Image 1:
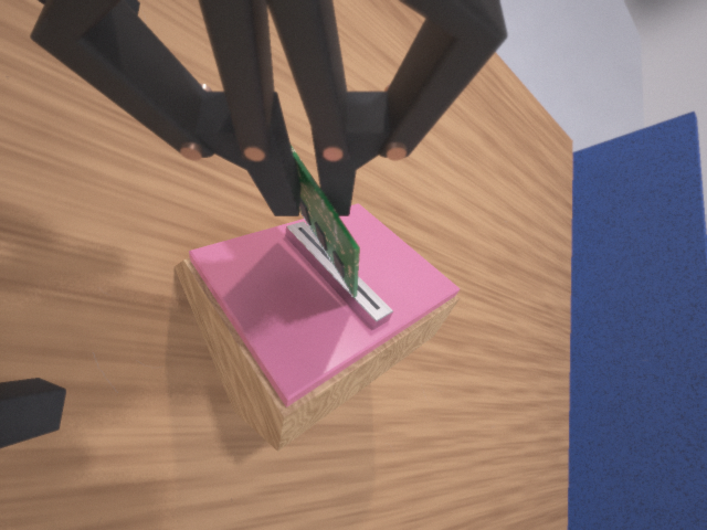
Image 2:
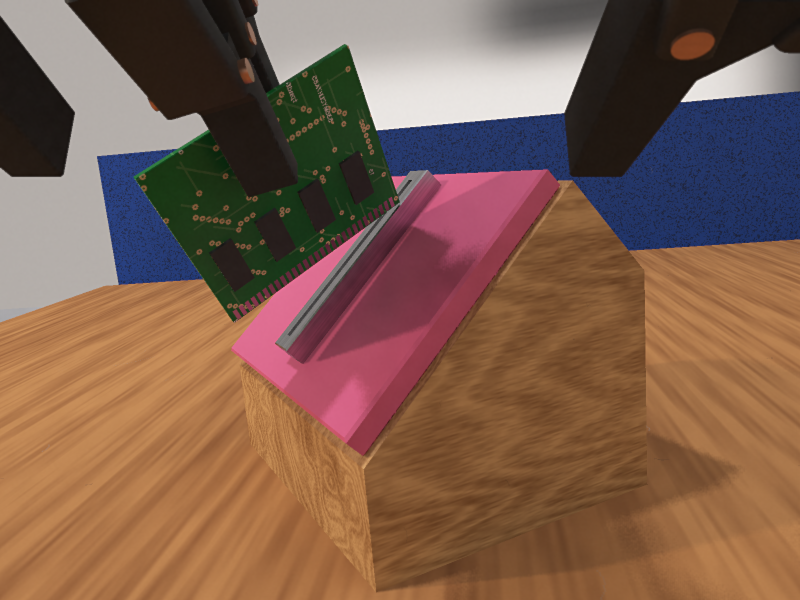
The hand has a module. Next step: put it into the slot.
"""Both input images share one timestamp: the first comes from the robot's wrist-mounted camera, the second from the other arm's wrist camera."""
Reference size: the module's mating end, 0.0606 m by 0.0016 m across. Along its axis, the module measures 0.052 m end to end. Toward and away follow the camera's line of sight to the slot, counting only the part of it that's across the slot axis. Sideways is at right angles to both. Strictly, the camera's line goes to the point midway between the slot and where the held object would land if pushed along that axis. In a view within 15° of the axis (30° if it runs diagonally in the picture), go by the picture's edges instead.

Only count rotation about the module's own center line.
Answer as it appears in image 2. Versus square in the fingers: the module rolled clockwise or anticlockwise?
Anticlockwise

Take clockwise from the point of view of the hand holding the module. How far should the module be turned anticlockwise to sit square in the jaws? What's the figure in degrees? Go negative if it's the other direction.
-31

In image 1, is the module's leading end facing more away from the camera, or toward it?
Away

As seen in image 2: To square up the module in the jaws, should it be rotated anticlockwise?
No
